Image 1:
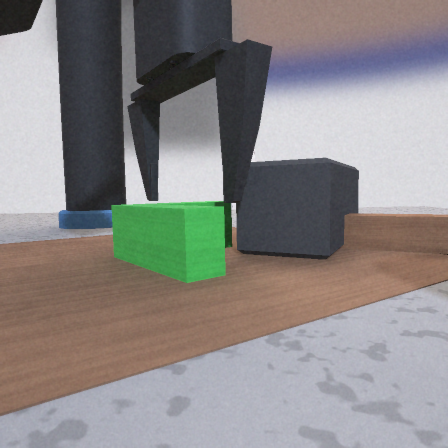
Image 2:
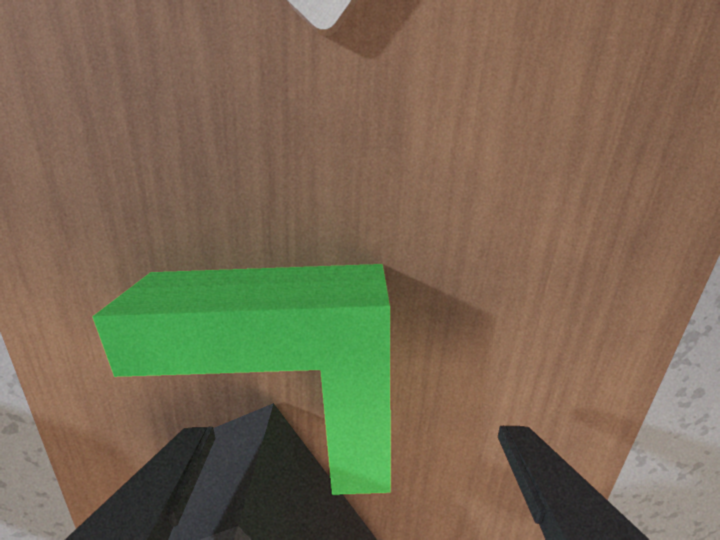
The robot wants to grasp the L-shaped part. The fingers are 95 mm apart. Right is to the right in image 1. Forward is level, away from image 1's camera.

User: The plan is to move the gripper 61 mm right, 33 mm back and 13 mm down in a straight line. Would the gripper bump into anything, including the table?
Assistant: Yes.
